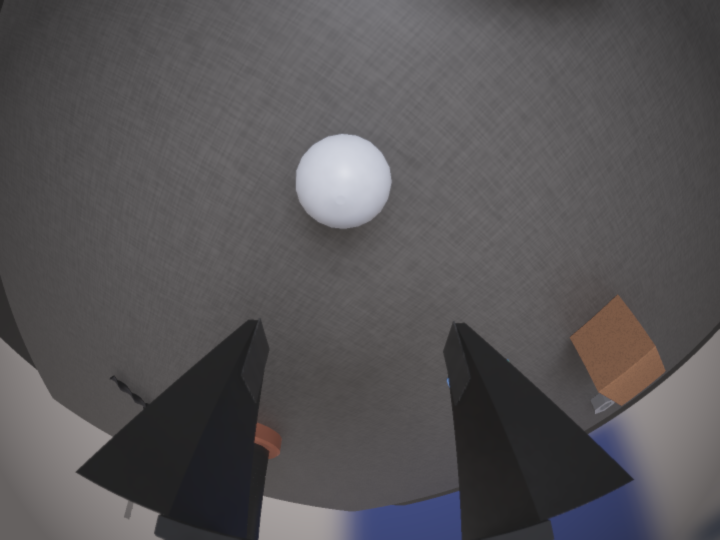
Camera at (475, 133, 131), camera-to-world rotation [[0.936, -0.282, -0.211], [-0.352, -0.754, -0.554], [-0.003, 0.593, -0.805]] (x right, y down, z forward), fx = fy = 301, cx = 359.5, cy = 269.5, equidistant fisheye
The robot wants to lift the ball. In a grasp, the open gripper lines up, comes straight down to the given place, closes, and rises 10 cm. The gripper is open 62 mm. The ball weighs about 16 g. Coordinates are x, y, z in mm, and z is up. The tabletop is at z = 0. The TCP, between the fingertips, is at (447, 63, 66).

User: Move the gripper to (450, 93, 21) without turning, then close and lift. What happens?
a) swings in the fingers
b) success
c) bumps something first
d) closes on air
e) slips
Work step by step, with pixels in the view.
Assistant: Open fingertips: (261, 202) and (414, 203)
Their height above the table: 21 mm
Way in: clear.
The fingers overlap it by 16 mm from their tips.
Width at the pads: 36 mm
Once gripped, the pads press on it about 10° from head-on.
Weight: about 16 g
Center of mass: (343, 181), 7 mm horizontally from the middle of where it's gripped
The pads can hold that.
Answer: b

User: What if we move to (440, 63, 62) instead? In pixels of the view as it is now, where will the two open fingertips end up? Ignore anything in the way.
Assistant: (251, 330) and (426, 334)

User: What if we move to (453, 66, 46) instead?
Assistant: (286, 287) and (451, 289)

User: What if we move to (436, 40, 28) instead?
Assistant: (289, 311) and (417, 313)

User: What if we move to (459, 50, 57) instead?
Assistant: (316, 331) and (477, 331)
